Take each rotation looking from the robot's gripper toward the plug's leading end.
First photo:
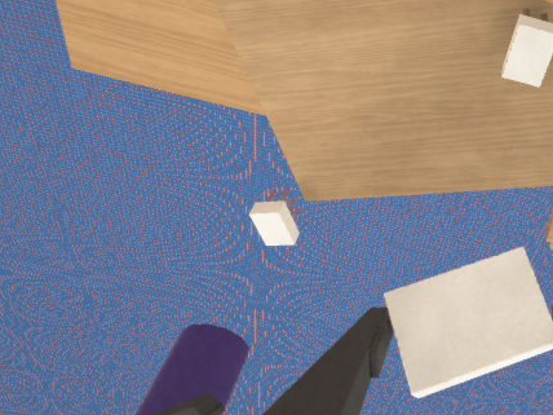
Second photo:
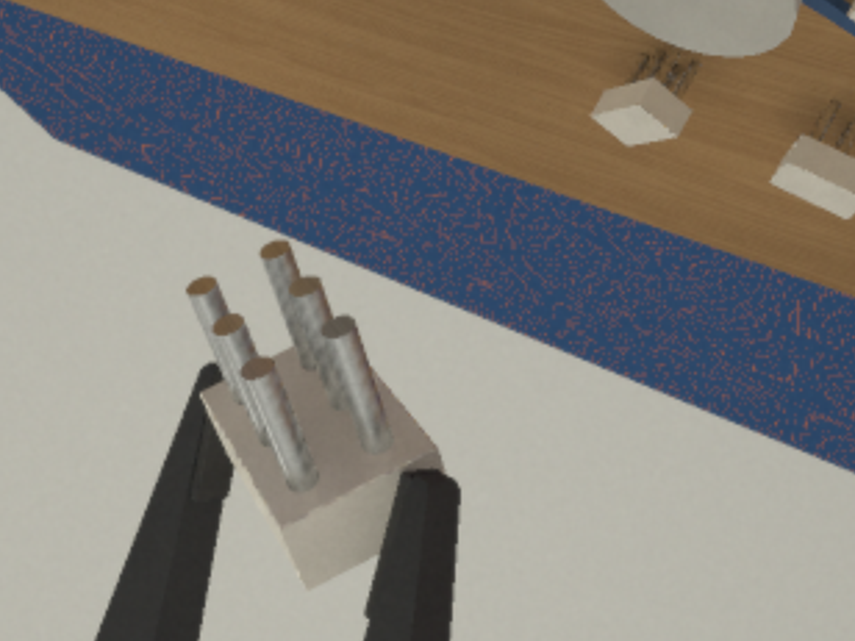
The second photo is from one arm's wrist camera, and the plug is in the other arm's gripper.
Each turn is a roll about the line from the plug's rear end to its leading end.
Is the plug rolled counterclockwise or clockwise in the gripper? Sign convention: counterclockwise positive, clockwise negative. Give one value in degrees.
19
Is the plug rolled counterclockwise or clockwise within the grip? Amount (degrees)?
19° counterclockwise
